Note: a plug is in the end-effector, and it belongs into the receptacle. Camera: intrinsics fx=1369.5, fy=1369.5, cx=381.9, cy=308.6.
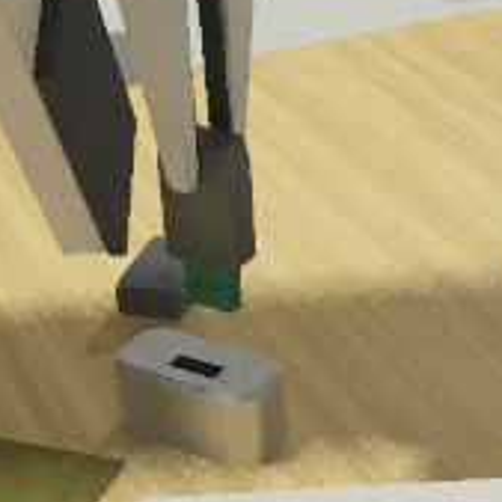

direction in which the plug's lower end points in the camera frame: [0.00, 0.86, 0.51]
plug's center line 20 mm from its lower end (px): (208, 223)
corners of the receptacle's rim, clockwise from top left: (167, 365), (180, 354), (225, 368), (213, 379)
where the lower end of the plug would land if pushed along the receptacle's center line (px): (219, 348)
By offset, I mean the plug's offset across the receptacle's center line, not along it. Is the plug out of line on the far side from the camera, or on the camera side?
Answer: On the far side from the camera, 6.4 mm.
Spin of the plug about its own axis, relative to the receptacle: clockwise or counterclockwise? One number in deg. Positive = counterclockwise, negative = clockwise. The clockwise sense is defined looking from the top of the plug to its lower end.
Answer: 0
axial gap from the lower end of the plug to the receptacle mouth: 11.9 mm
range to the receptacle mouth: 30.7 cm
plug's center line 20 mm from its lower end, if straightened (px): (207, 223)
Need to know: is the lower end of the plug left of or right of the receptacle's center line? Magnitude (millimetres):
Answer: 5.4 mm right
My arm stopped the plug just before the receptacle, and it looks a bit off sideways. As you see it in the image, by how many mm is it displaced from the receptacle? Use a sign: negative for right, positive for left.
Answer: -5.4 mm
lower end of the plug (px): (214, 303)
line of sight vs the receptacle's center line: 57°
